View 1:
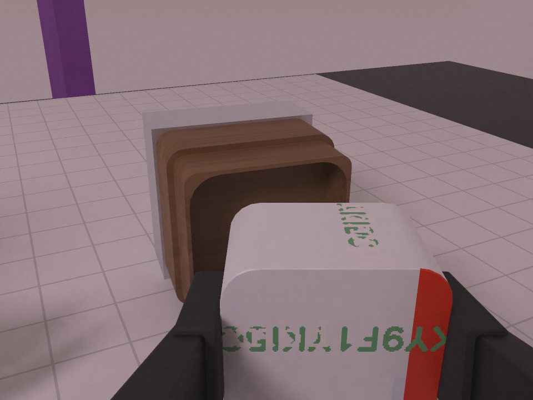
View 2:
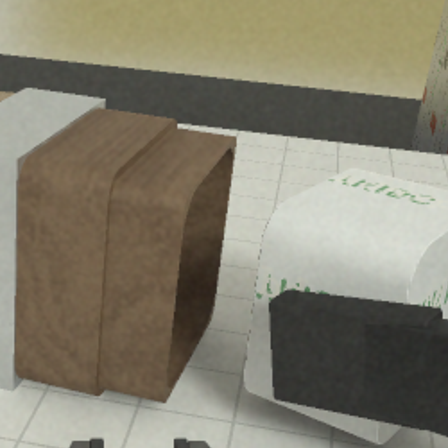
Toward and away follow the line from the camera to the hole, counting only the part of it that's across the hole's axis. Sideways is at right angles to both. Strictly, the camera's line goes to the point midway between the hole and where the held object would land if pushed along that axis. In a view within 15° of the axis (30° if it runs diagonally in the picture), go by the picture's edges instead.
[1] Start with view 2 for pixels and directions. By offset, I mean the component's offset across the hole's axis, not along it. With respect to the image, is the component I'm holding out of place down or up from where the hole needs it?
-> up
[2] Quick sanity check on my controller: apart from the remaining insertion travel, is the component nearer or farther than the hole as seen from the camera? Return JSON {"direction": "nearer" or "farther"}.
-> {"direction": "farther"}
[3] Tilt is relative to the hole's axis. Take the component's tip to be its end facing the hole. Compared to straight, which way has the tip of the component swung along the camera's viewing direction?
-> Away from the camera
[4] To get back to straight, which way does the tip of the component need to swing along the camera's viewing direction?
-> Toward the camera
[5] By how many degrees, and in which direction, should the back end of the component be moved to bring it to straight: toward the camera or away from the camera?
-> 19°, away from the camera
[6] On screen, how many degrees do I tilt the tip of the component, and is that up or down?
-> 7°, down
